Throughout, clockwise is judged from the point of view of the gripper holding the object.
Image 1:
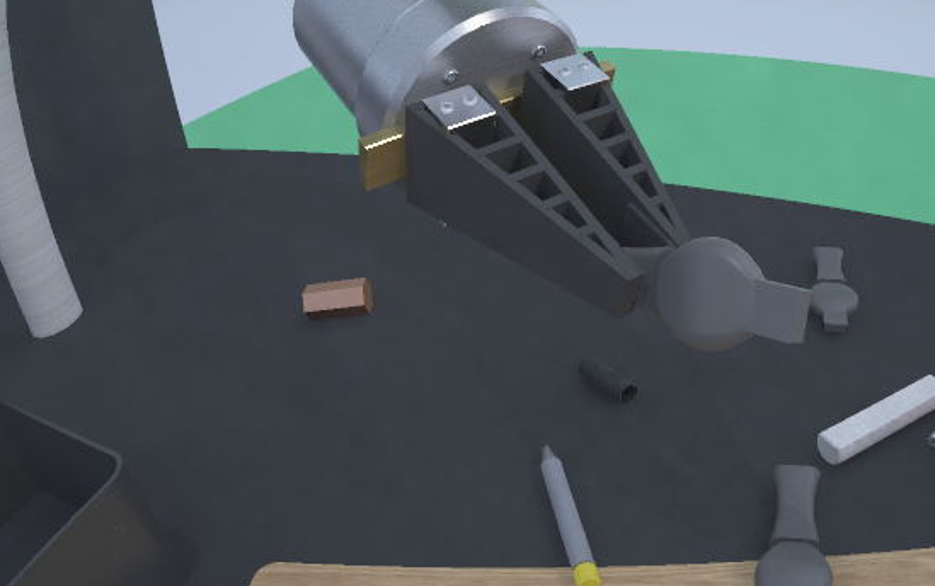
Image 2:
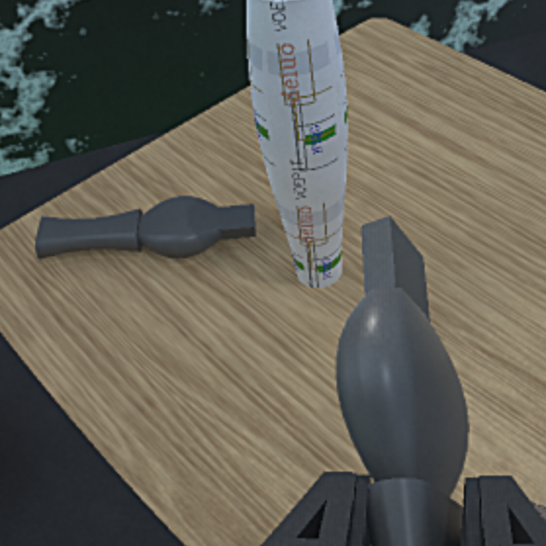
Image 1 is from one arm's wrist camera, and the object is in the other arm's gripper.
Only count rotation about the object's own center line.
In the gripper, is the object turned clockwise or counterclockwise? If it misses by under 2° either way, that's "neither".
counterclockwise
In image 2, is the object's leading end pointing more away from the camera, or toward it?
away
